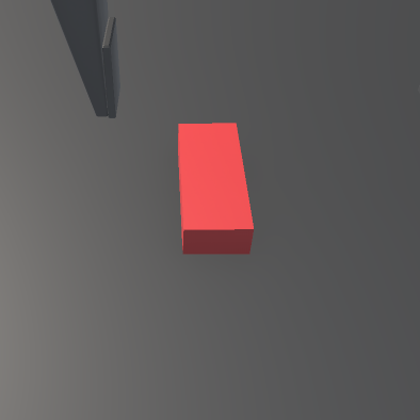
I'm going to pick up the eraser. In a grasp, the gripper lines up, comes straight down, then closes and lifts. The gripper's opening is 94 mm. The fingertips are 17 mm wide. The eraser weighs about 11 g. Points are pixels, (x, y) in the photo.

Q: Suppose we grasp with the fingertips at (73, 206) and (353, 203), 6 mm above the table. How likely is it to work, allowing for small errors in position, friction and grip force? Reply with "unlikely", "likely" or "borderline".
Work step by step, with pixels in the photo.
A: Way in: clear.
The fingers overlap it by 6 mm from their tips.
Width at the pads: 21 mm
Once gripped, the pads press on it head-on.
Weight: about 11 g
Center of mass: (211, 183), 10 mm horizontally from the middle of where it's gripped
The pads can hold that.
Answer: likely
